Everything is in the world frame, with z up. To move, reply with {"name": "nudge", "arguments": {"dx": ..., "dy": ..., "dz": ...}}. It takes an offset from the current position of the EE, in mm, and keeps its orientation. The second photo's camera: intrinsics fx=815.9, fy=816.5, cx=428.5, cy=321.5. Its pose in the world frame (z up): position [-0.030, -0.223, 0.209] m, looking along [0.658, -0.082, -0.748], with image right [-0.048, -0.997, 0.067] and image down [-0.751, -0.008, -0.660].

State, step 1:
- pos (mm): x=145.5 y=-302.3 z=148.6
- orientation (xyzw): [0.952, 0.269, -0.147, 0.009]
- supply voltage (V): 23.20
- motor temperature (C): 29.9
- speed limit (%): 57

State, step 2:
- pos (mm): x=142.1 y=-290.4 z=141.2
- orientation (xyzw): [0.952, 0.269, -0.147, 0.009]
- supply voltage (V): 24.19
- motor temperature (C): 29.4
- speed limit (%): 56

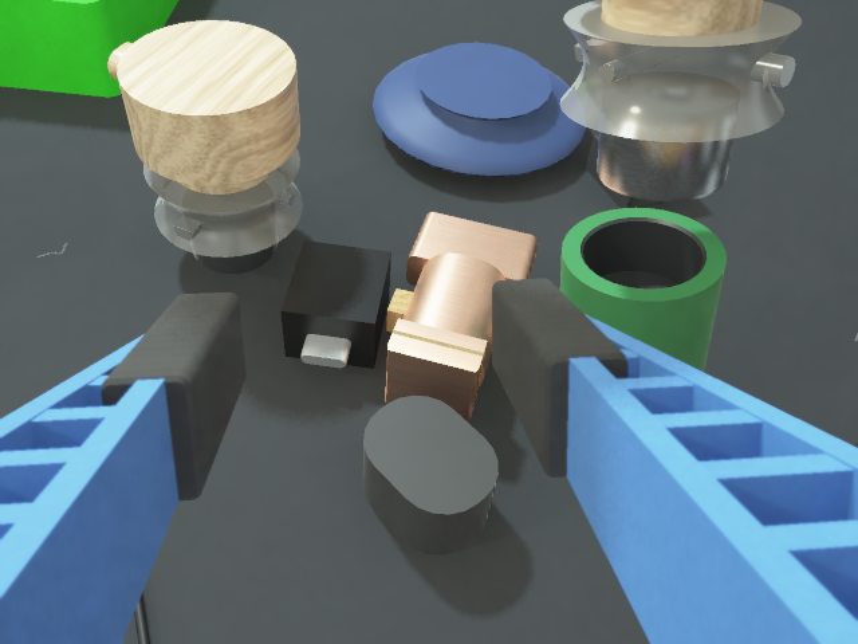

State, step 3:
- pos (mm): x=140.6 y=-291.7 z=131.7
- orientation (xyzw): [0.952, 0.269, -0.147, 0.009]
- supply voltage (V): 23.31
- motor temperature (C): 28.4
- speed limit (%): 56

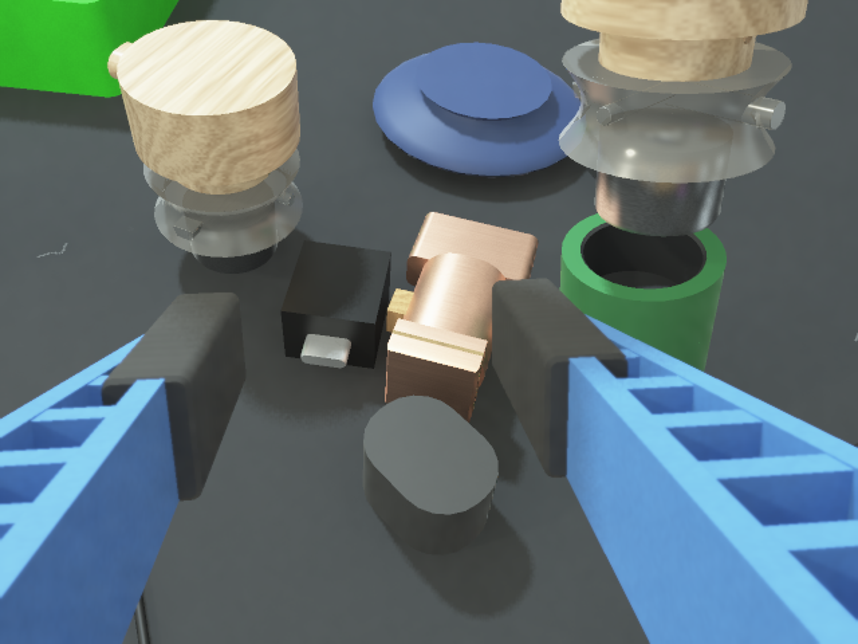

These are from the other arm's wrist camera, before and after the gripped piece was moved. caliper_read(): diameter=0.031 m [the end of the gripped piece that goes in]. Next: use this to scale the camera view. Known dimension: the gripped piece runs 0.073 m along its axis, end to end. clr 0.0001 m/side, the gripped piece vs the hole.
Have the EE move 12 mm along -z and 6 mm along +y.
{"name": "nudge", "arguments": {"dx": 0.0, "dy": 6.0, "dz": -12.0}}
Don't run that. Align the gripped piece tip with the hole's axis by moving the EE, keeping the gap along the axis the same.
{"name": "nudge", "arguments": {"dx": 1.8, "dy": 1.6, "dz": -0.5}}
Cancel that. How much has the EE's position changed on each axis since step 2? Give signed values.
x=-1.5 y=-1.3 z=-9.5
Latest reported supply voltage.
23.31 V
